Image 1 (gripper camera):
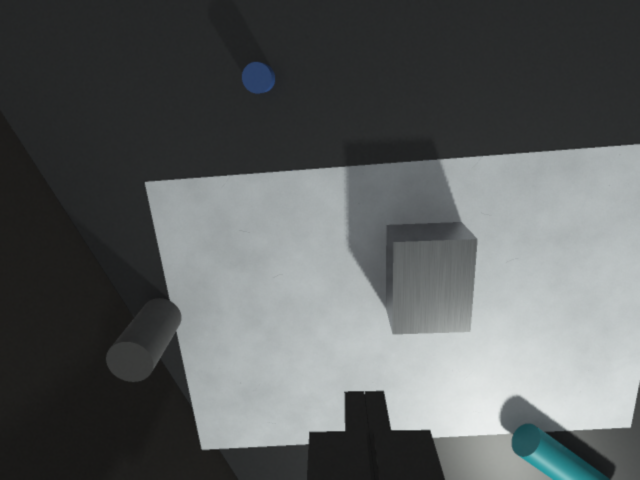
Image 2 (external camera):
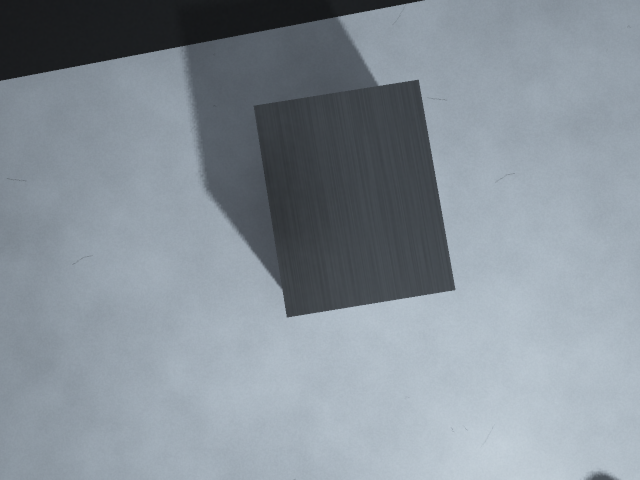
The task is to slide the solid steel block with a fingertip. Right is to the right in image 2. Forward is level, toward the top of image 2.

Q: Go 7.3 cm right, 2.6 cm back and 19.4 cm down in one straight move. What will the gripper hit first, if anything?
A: The solid steel block
